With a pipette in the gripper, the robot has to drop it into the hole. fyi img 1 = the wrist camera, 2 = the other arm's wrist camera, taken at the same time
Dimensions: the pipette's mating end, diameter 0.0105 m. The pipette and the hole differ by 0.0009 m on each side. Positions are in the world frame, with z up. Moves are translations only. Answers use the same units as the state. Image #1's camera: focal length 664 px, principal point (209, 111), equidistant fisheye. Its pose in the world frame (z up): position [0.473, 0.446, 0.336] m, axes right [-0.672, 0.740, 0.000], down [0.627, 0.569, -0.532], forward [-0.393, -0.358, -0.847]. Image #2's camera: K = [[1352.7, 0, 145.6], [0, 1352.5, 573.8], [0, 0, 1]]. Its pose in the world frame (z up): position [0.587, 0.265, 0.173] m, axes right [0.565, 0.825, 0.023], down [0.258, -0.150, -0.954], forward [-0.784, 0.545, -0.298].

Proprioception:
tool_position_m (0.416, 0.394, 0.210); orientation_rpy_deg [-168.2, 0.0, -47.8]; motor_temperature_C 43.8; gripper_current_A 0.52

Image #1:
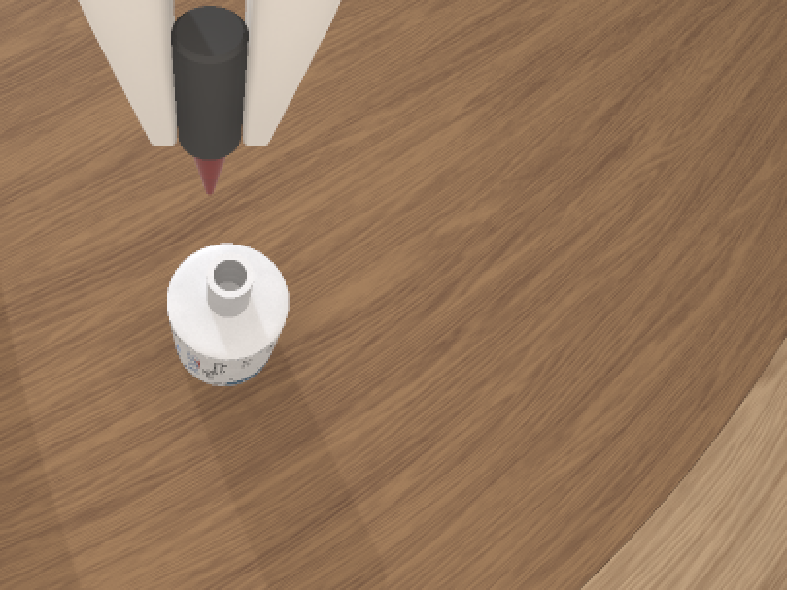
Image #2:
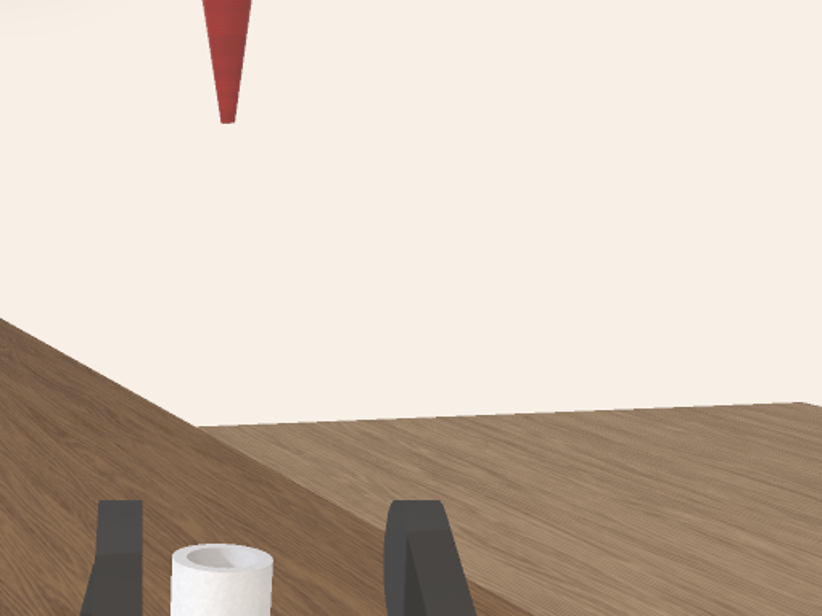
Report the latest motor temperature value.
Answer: 43.8 C
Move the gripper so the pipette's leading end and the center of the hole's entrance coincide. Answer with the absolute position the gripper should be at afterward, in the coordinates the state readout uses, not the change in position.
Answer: (0.412, 0.400, 0.140)
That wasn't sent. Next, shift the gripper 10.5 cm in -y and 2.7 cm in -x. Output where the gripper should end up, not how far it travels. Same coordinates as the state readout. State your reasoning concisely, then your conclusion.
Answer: Now at (0.416, 0.394, 0.210)
Move by (-0.027, -0.105, 0.000)
x: 0.416 - 0.027 = 0.389
y: 0.394 - 0.105 = 0.289
z: 0.210 + 0.000 = 0.210
So: (0.389, 0.289, 0.210)
